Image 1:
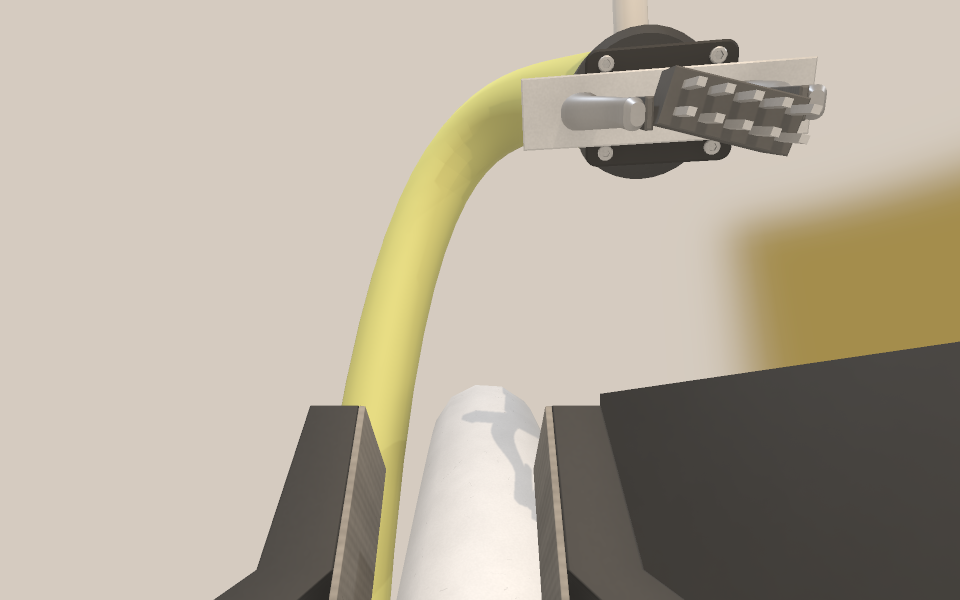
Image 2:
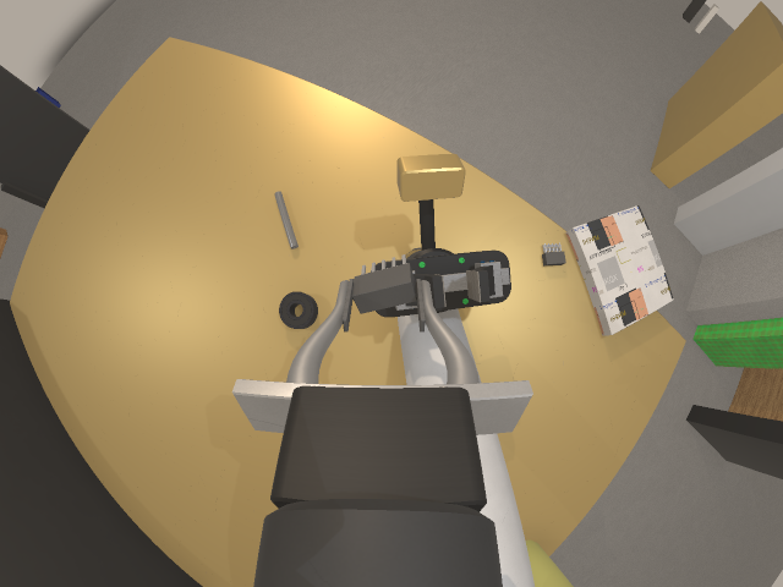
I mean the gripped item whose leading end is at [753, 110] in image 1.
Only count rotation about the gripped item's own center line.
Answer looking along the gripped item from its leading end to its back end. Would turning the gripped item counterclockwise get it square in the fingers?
yes
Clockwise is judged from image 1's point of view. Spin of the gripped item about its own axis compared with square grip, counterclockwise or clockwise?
clockwise
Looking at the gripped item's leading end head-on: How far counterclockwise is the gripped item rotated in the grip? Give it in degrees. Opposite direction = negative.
-17
